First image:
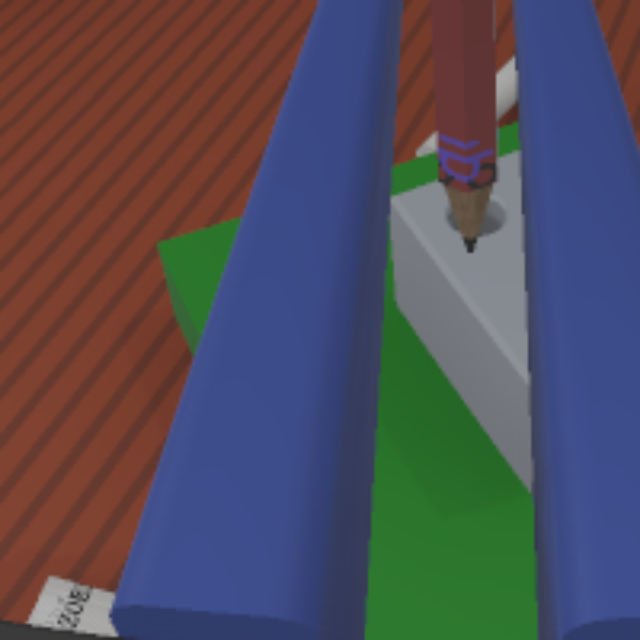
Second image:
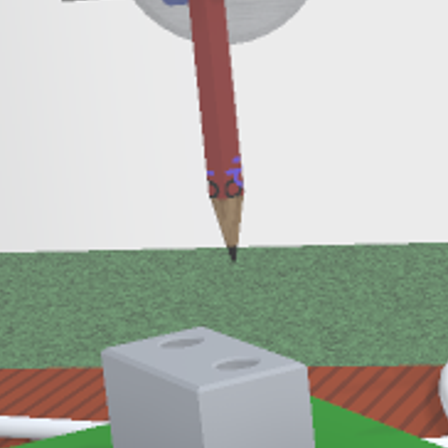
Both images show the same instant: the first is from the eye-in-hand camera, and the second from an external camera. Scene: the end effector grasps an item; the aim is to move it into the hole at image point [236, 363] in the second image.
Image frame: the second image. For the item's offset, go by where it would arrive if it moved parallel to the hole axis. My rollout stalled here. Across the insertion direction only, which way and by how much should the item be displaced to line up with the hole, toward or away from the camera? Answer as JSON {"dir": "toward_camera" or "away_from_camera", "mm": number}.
{"dir": "toward_camera", "mm": 29.6}

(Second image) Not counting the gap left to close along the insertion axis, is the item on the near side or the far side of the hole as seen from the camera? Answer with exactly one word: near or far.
far

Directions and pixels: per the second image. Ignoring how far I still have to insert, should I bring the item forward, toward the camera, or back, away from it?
I should bring it forward.

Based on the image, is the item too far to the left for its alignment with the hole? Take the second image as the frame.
No
